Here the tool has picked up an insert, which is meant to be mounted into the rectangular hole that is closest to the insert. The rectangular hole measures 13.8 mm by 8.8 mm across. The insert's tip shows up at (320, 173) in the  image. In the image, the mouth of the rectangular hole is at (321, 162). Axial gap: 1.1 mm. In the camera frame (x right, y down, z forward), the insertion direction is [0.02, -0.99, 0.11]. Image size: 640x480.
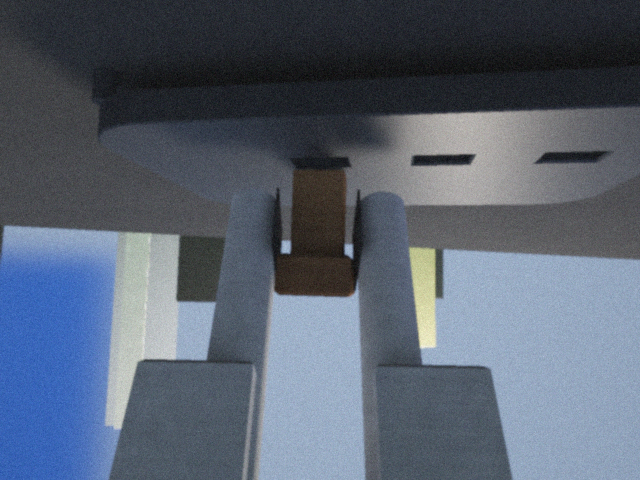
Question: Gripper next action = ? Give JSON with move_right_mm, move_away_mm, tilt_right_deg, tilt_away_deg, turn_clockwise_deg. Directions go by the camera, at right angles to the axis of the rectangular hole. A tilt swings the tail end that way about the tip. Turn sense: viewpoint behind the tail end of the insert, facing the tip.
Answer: {"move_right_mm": 0.1, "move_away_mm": -7.2, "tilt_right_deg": 0, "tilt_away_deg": -1, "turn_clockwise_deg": -1}

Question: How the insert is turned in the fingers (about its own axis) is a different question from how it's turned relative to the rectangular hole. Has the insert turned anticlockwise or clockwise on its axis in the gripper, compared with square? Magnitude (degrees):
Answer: anticlockwise, 8°
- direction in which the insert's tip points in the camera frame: [0.03, -0.99, 0.10]
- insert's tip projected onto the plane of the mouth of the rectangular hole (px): (320, 169)
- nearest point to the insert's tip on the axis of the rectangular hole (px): (321, 167)
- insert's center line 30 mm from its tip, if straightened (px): (318, 284)
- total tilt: 1°
